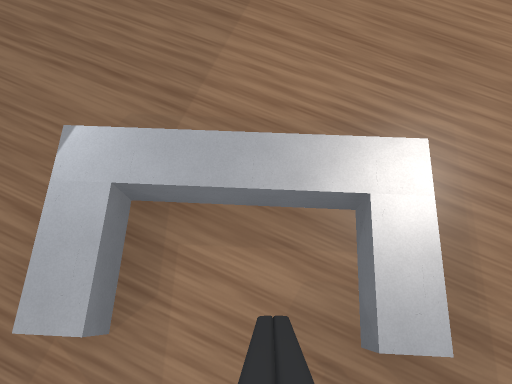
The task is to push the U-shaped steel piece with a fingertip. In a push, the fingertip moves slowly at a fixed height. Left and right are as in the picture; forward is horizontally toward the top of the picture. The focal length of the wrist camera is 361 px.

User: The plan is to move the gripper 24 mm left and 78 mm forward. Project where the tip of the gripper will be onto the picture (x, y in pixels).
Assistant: (219, 150)

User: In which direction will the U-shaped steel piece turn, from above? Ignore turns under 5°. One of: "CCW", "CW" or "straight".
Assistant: straight

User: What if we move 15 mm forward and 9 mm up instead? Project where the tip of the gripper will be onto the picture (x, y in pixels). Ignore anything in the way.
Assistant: (272, 286)
